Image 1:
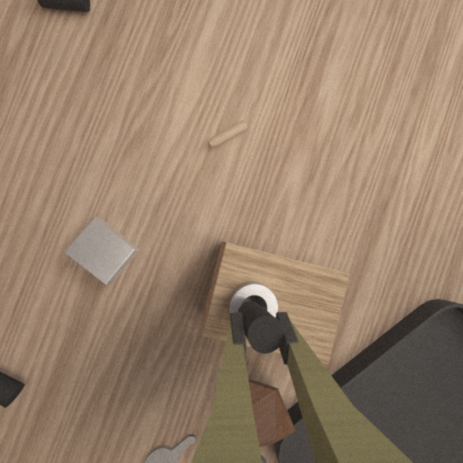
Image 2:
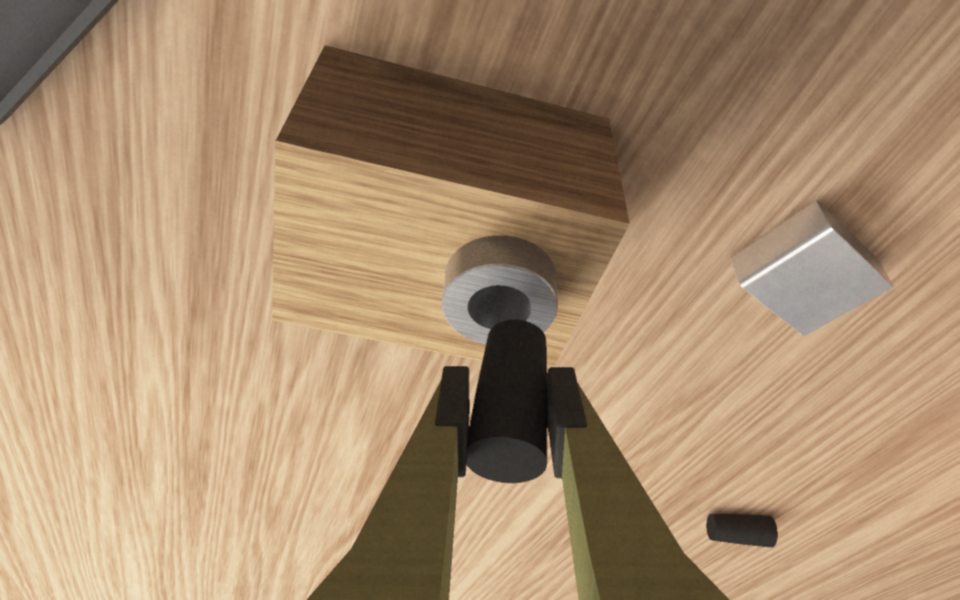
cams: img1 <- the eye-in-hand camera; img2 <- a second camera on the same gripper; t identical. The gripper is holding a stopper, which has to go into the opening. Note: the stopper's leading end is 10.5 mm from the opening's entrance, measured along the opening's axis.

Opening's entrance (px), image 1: (254, 308)
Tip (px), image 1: (249, 313)
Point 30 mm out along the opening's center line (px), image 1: (264, 323)
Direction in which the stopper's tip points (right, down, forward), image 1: [-0.16, 0.00, 0.99]
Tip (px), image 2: (516, 340)
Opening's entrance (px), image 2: (499, 308)
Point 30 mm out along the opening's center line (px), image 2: (496, 409)
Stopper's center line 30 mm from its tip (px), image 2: (506, 449)
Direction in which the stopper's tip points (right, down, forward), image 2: [0.11, -0.70, 0.71]
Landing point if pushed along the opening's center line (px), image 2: (517, 308)
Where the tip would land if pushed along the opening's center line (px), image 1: (247, 308)
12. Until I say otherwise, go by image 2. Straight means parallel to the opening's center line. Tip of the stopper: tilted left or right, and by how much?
Right by 4°
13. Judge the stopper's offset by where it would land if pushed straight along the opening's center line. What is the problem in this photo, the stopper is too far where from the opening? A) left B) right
B
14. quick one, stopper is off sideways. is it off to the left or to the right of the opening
to the right
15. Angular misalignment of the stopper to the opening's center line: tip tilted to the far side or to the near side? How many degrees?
Far side, 1°
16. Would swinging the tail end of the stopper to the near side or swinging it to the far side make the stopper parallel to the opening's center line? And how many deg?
Far side, 1°
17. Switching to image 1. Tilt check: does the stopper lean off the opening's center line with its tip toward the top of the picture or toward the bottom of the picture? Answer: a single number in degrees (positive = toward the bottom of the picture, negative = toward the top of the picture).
-1
